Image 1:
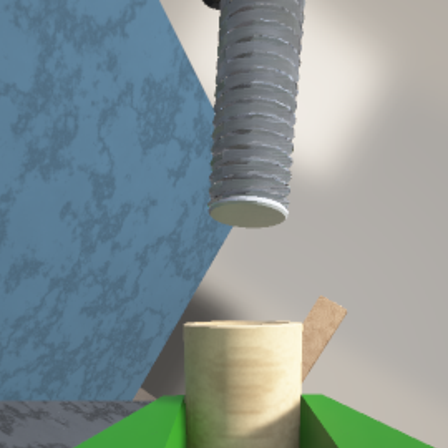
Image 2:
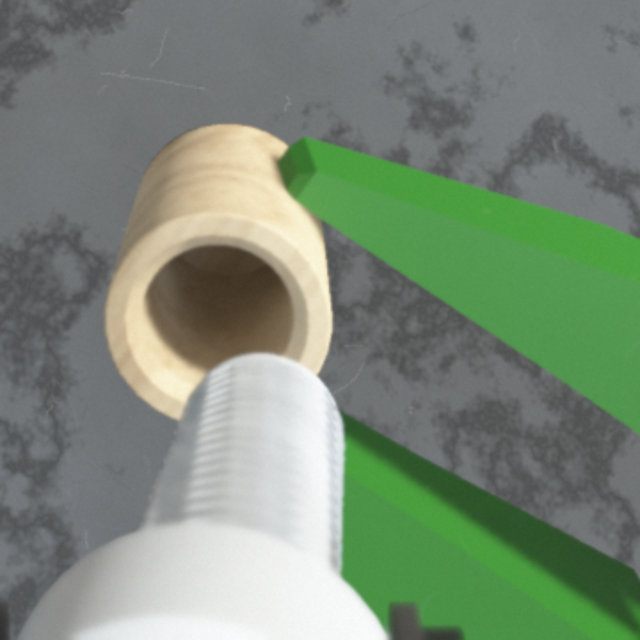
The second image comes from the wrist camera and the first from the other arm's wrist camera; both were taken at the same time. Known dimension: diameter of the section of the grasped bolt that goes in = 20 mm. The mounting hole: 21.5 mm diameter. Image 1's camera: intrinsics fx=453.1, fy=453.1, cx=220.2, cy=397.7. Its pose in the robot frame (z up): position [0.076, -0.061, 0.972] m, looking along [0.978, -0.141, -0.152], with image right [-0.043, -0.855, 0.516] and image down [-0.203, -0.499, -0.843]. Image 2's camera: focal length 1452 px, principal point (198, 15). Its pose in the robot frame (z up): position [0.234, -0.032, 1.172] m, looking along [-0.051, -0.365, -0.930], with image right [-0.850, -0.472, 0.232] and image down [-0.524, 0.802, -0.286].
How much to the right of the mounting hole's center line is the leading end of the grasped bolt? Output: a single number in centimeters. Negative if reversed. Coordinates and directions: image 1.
0.1
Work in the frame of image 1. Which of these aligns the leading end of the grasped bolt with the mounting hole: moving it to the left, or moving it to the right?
left
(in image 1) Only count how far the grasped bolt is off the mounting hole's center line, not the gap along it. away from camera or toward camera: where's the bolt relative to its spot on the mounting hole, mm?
toward camera, 7 mm
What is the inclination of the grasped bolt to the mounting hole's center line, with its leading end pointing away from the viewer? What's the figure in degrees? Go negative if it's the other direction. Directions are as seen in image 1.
-7
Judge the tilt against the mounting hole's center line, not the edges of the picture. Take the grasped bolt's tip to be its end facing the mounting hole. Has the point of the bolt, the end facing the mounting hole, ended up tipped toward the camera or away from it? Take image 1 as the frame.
Toward the camera
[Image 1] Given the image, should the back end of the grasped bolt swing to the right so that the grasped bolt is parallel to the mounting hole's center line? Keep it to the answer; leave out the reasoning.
no
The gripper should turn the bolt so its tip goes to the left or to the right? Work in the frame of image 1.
So the tip goes to the right.
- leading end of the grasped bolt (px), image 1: (247, 216)
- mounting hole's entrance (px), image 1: (242, 322)
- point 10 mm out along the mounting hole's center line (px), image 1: (242, 284)
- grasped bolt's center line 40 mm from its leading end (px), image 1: (259, 41)
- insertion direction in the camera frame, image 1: [0.01, 0.98, 0.20]
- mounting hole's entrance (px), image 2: (217, 322)
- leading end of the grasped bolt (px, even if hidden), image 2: (262, 430)
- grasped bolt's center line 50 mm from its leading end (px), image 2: (225, 618)
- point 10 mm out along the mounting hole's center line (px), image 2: (214, 351)
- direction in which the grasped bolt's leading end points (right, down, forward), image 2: [0.11, -0.05, 0.99]
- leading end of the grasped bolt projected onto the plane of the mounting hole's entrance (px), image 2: (263, 345)
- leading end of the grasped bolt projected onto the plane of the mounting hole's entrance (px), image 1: (247, 324)
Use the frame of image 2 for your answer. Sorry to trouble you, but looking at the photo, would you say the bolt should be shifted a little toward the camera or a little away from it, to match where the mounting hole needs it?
toward
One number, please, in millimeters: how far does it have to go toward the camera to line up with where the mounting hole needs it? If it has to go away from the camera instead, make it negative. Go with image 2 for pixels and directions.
+3 mm
